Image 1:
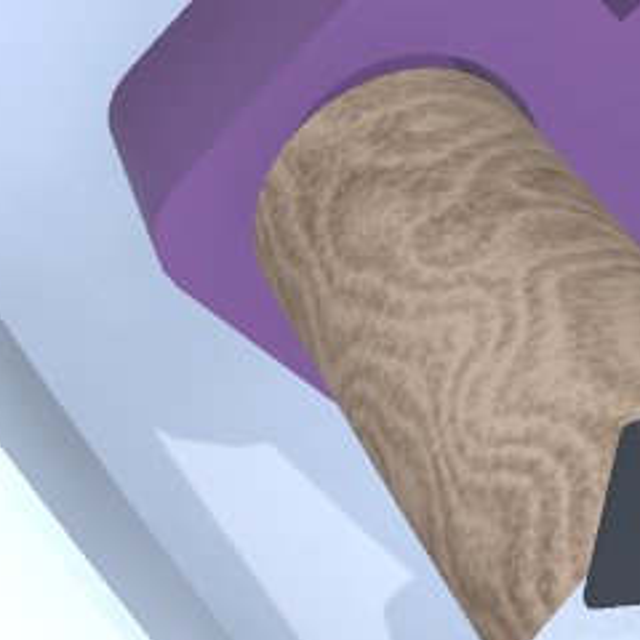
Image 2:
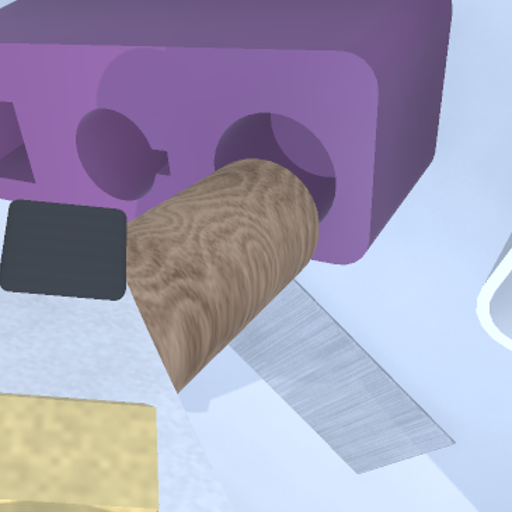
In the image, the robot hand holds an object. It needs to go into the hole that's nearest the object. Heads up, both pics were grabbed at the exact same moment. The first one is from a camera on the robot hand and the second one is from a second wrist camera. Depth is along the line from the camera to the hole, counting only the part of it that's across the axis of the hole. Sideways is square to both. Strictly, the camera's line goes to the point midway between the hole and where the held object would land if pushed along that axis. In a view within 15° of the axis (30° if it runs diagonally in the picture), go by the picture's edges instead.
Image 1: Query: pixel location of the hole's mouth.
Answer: (410, 190)
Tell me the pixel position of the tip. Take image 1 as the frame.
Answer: (388, 191)
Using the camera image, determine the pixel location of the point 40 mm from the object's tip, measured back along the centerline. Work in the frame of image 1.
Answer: (572, 443)
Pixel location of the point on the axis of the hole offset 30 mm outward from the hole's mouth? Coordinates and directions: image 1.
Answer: (506, 303)
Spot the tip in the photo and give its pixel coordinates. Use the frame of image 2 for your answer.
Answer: (258, 222)
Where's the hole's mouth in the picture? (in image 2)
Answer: (272, 177)
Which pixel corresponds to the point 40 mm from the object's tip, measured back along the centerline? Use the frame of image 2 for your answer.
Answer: (171, 289)
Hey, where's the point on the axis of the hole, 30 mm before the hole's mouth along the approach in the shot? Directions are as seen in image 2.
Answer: (205, 246)
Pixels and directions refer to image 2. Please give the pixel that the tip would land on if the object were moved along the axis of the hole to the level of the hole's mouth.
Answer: (276, 202)
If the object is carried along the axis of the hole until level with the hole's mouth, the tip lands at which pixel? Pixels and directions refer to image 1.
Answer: (364, 162)
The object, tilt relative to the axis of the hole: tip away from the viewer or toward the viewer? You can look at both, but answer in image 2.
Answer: Away
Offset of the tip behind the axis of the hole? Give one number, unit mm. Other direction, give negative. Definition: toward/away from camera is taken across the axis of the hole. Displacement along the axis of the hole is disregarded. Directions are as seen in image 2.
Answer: 4
